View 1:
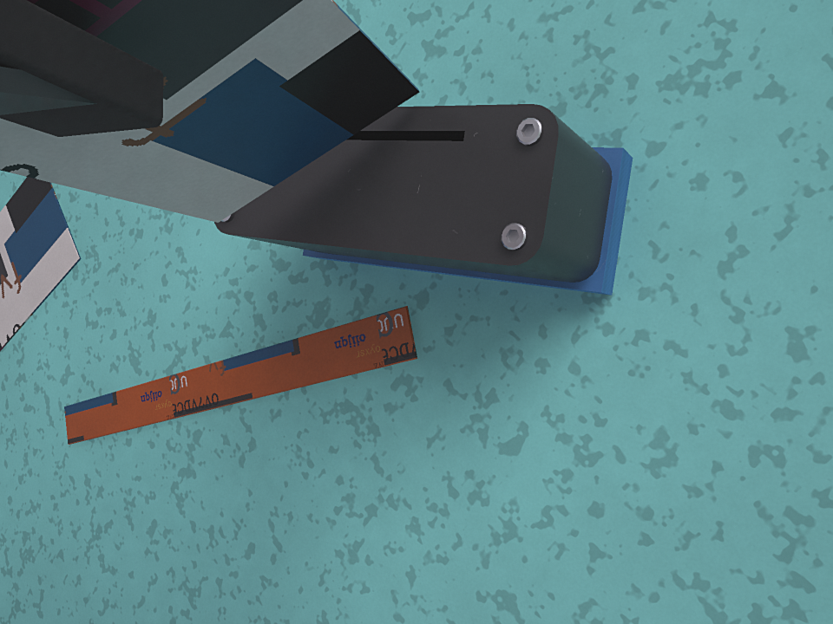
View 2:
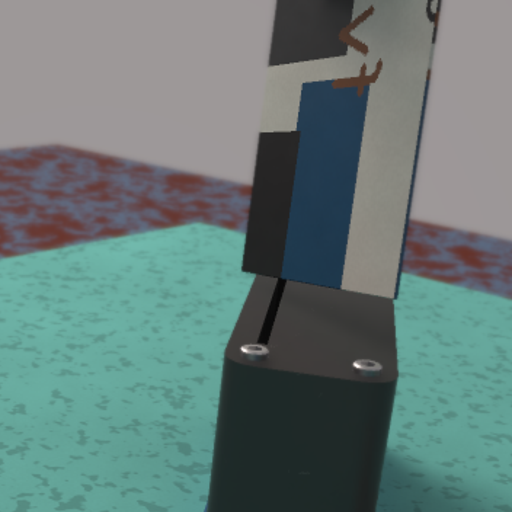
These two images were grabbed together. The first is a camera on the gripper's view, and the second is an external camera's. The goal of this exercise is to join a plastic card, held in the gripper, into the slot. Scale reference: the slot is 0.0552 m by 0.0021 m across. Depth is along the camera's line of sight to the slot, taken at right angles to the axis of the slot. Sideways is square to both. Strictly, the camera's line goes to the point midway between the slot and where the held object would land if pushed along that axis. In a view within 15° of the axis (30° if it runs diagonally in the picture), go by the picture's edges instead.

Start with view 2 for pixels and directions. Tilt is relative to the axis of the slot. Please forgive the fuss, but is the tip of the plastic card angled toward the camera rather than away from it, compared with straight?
Yes

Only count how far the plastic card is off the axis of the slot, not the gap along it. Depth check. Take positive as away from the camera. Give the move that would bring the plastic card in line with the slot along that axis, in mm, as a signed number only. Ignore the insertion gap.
+4.9

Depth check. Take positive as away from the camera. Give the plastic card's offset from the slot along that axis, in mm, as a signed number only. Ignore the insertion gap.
-4.9

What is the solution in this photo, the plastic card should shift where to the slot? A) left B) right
A

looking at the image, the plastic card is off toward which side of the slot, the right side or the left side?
the right side

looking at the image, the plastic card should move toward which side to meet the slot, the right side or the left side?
the left side
